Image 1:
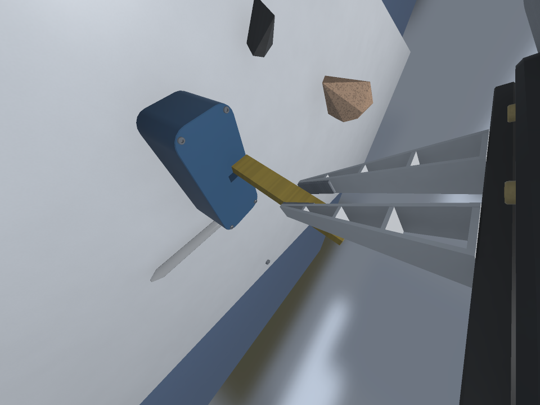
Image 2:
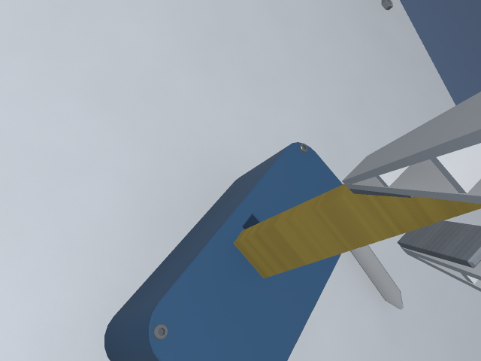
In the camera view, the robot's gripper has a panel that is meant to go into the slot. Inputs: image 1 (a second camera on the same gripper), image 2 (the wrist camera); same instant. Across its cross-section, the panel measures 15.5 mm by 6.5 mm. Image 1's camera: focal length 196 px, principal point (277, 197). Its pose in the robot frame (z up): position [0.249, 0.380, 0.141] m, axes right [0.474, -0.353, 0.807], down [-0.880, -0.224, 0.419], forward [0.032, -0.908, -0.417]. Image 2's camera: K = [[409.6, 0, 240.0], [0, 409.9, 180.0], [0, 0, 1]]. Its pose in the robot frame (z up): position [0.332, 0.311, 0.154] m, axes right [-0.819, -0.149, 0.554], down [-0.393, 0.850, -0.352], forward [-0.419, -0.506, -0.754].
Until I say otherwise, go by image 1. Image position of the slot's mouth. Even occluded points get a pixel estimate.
(237, 173)
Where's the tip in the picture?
(239, 163)
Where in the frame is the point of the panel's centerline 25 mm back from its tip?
(265, 179)
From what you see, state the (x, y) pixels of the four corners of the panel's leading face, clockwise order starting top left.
(231, 166), (246, 154), (247, 160), (232, 172)
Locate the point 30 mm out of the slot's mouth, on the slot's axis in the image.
(266, 188)
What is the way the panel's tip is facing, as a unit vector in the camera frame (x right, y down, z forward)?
[-0.78, -0.53, 0.34]
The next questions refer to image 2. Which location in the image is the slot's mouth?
(263, 236)
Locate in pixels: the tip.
(252, 254)
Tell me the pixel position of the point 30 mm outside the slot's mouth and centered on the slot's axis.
(322, 211)
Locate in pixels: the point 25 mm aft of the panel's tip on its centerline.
(310, 231)
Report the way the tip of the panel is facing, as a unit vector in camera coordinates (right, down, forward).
[-0.65, 0.38, 0.66]
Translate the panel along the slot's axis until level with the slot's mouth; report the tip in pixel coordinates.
(242, 258)
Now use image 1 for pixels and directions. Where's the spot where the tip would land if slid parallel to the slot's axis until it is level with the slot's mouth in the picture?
(234, 160)
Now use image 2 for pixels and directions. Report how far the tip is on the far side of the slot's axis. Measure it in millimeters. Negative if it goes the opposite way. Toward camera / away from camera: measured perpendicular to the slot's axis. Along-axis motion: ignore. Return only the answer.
-11.9
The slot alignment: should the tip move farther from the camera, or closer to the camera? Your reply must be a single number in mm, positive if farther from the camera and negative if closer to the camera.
11.9
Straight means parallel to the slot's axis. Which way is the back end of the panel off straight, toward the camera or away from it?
Away from the camera, by 8°.
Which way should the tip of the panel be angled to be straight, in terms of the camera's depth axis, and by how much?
Away from the camera, 8°
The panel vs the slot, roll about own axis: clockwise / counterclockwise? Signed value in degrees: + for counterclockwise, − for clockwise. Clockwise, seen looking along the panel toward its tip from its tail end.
0
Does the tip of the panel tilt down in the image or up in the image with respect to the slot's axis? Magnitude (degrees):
0°
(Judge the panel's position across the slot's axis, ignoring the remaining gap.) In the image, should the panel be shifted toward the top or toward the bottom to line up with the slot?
Toward the top
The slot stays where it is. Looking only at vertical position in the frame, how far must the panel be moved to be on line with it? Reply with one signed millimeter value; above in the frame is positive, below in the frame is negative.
+4.3 mm
